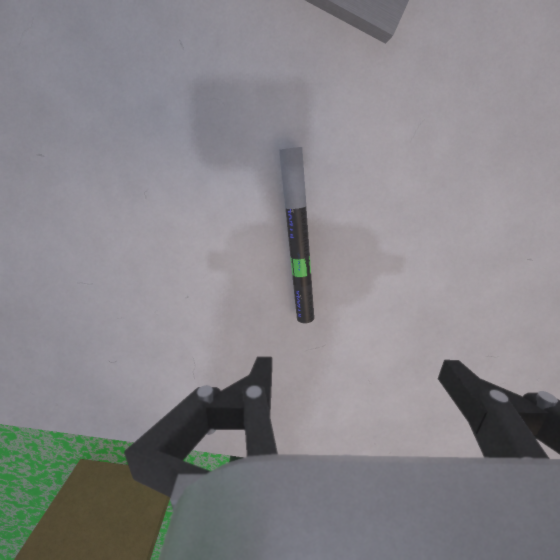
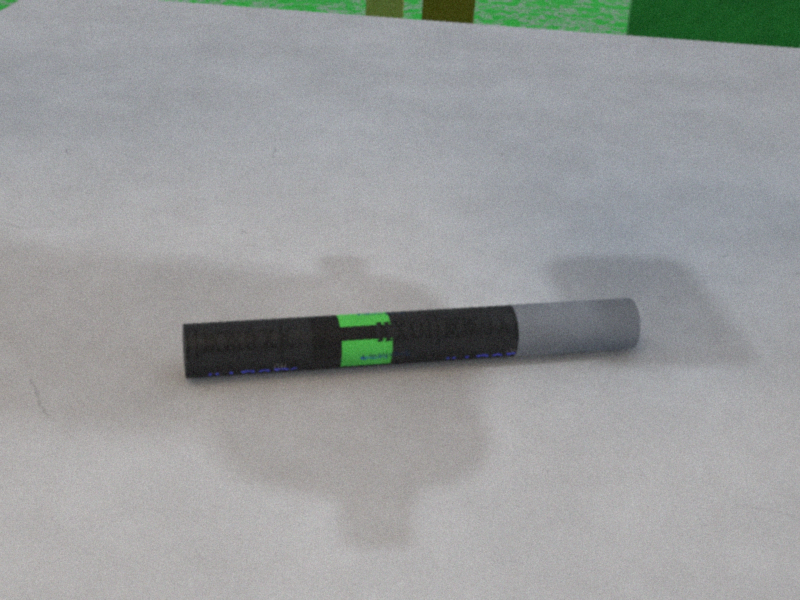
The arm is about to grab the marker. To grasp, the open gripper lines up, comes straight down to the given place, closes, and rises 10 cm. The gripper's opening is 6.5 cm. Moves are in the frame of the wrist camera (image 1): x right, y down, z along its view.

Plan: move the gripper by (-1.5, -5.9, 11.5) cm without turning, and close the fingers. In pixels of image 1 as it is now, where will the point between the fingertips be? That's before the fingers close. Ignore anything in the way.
(297, 249)

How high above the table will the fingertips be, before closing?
0.8 cm

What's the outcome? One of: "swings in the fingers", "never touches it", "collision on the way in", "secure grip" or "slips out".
secure grip

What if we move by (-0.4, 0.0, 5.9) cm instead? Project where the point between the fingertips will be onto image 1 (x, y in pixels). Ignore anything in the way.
(322, 336)

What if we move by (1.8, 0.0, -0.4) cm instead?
(407, 372)

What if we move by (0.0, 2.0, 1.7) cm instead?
(345, 400)

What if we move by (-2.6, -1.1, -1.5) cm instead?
(289, 348)

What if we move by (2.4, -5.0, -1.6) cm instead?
(444, 231)

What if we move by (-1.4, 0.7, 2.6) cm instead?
(312, 365)

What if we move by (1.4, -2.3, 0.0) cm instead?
(393, 309)

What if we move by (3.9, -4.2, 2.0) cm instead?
(429, 261)
